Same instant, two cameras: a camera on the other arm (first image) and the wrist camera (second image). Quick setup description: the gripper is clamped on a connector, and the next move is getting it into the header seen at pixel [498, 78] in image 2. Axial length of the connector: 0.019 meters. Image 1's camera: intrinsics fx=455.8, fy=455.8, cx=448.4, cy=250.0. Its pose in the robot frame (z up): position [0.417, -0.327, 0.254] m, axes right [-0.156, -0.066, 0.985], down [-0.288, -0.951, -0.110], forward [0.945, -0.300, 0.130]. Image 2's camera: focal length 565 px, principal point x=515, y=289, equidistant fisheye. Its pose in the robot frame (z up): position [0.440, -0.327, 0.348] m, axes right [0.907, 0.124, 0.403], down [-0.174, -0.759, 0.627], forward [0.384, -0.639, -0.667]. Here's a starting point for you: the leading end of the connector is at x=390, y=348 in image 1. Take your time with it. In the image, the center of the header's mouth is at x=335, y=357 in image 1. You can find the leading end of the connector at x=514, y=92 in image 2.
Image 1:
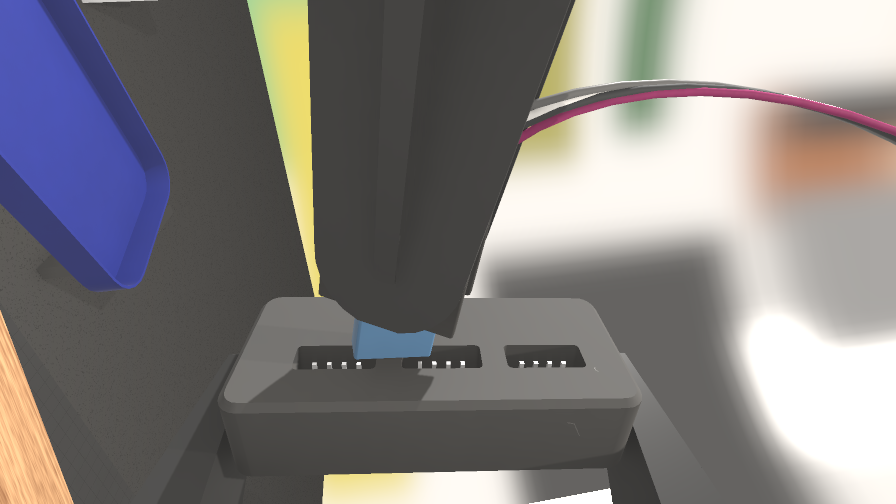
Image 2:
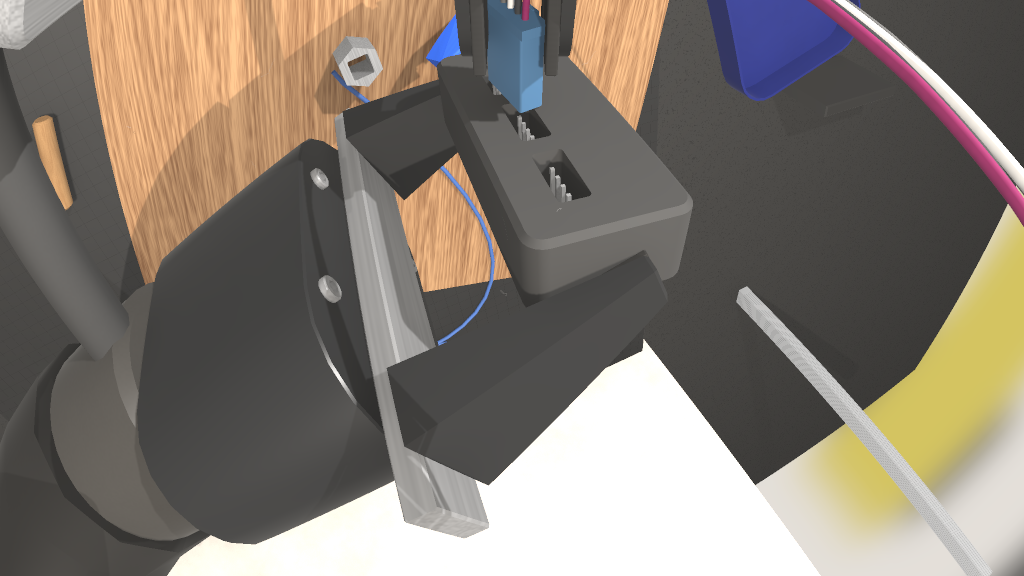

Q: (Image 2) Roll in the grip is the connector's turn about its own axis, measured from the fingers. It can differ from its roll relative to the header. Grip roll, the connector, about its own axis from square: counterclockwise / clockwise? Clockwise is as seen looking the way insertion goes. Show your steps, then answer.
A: Across its leading end, its midline runs from x=503, y=96 to x=525, y=88
Square in the fingers, that would run from x=501, y=92 to x=527, y=92
So it's rolled about 30° counterclockwise
So: Counterclockwise

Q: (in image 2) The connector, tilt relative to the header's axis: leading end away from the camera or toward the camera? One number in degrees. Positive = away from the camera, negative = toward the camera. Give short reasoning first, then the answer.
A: If it were straight, the connector would be seen about 61° from end-on
It's seen about 52° from end-on
Its back end leans 61 - 52 = 9° toward the camera, so its leading end points away from the camera
So: 9

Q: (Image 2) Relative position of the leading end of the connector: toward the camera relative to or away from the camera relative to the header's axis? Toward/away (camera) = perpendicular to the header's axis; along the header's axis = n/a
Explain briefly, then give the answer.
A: Image 2: leading end at x=514, y=92, header at x=498, y=78
Image 1: leading end at x=390, y=348, header at x=335, y=357
Let g be the gap along the axis, d the offset away from image 2's camera, and s the offset to the right in image 2
s ≈ 3.1 mm
In image 2 it looks -3.1 mm out along the axis: 0.88 g + 0.47 d - 0.01 s = -3.1
In image 1 it looks 9.2 mm across the axis (right is positive): -0.88 d + 0.47 s = 9.2
Solving: g = 1.2 mm, d = -8.8 mm
So: Toward

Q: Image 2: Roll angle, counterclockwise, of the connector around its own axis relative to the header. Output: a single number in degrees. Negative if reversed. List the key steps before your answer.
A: Across its leading end, its midline runs from x=503, y=96 to x=525, y=88
Matched to the header, that would run from x=502, y=95 to x=526, y=90
So it's rolled about 12° counterclockwise
So: 12

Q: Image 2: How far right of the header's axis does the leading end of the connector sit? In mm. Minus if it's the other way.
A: 3.1
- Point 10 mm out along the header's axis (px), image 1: x=331, y=309
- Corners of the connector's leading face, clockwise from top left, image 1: x=351, y=340, x=424, y=338, x=430, y=357, x=353, y=360
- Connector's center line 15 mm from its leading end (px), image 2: x=514, y=28
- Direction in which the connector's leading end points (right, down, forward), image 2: [0.00, 0.54, 0.84]
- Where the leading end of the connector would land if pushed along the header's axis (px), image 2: x=514, y=97
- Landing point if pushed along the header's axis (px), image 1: x=391, y=353
